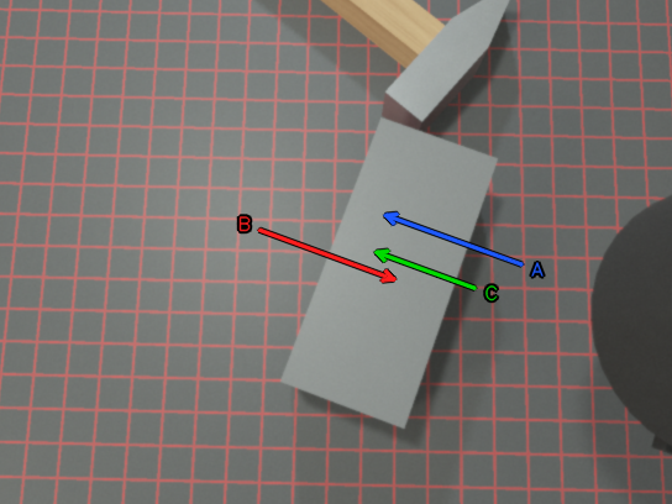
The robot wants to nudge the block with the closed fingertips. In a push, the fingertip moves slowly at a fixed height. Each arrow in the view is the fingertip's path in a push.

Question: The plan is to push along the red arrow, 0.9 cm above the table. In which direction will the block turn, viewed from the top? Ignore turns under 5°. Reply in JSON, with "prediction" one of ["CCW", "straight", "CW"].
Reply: {"prediction": "straight"}
